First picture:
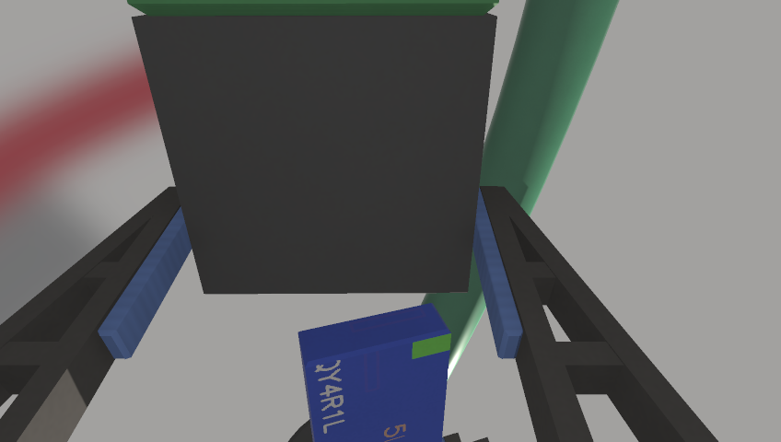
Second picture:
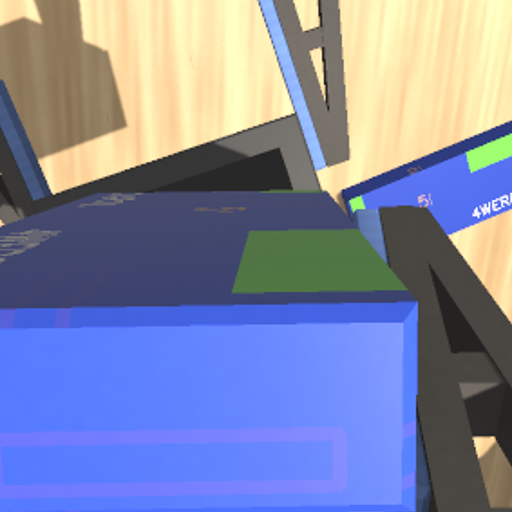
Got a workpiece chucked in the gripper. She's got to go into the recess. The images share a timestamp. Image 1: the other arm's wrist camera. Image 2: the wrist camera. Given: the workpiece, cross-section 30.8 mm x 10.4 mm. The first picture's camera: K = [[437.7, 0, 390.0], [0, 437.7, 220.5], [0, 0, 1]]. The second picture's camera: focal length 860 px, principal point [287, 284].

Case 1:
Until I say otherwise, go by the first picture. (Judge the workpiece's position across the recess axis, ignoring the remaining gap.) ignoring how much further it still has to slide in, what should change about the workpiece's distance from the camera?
make it farther
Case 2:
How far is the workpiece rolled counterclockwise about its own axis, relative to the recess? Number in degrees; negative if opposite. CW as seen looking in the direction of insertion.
-18
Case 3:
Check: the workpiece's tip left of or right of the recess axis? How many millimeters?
right, 5.7 mm
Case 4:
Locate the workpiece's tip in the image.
[374, 329]
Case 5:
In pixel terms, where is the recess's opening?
[342, 255]
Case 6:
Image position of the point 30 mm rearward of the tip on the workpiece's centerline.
[376, 422]
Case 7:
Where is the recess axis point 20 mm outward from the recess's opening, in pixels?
[347, 334]
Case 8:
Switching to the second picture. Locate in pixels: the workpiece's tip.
[213, 229]
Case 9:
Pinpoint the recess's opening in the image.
[187, 228]
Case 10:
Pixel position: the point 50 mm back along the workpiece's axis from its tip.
[165, 300]
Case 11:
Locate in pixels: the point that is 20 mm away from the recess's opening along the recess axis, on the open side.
[172, 244]
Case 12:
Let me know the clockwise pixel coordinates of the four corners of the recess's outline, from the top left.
[65, 218], [279, 147], [309, 237], [99, 307]
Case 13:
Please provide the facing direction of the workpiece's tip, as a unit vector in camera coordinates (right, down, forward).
[-0.01, -0.18, 0.98]
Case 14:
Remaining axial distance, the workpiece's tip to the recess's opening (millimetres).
18.5 mm
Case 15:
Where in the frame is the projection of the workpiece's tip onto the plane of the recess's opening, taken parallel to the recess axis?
[221, 216]
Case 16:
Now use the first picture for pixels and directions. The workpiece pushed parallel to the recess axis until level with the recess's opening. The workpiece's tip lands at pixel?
[372, 256]
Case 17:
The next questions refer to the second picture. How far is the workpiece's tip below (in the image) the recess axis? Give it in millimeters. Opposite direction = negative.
-1.9
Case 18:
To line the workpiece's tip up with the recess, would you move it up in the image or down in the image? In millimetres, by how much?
down, 1.9 mm
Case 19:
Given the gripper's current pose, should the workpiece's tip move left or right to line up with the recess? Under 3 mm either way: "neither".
left
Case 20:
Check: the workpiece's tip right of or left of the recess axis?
right
